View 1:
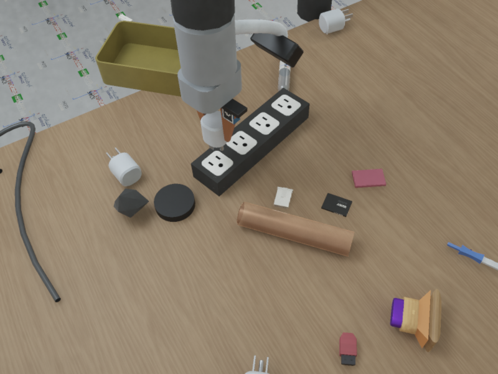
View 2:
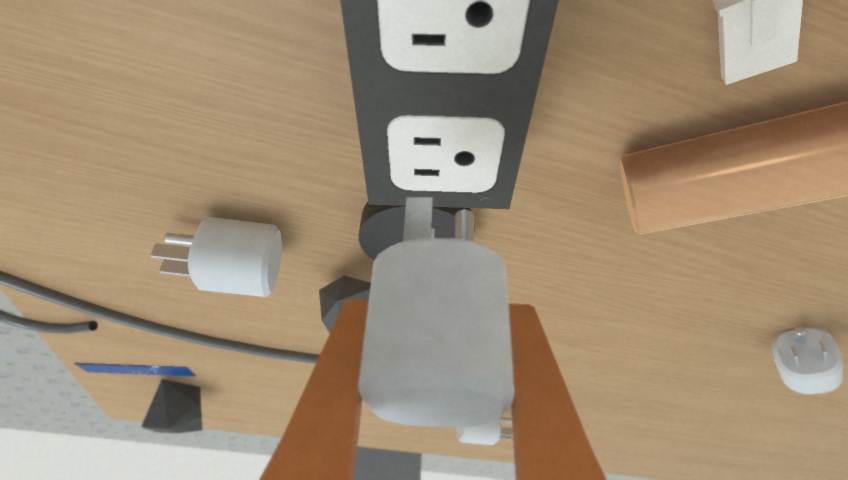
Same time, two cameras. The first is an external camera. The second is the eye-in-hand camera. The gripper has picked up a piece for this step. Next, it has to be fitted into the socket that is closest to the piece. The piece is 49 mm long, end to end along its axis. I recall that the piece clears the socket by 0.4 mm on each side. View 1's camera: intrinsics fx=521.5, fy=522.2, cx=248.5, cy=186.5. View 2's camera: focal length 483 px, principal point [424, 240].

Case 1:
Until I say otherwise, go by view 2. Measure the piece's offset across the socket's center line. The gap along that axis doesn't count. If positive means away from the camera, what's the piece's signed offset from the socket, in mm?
-4.9 mm
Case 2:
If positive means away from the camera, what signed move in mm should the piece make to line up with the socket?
+4.9 mm
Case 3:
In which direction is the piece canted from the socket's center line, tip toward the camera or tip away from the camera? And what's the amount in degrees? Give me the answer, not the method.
0°
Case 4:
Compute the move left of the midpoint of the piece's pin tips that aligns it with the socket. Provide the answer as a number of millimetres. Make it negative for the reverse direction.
-0.5
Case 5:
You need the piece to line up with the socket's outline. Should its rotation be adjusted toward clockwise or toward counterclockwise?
It should be adjusted toward clockwise.
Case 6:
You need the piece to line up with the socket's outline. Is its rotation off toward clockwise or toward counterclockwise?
It's off toward counterclockwise.
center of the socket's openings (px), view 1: [217, 162]
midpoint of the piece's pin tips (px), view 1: [218, 147]
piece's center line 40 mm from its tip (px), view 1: [215, 124]
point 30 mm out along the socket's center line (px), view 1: [215, 147]
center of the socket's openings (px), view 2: [444, 158]
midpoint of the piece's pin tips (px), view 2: [441, 214]
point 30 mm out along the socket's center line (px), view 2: [442, 241]
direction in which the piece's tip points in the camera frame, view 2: [0.04, -0.82, 0.58]
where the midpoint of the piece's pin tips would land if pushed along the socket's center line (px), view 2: [442, 145]
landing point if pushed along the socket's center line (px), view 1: [219, 160]
